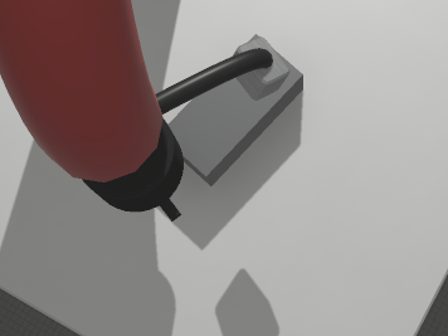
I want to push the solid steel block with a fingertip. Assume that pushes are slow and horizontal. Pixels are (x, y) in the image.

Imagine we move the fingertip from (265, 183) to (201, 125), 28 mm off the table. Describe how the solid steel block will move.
It slides, and turns clockwise by about 35° (seen from above).
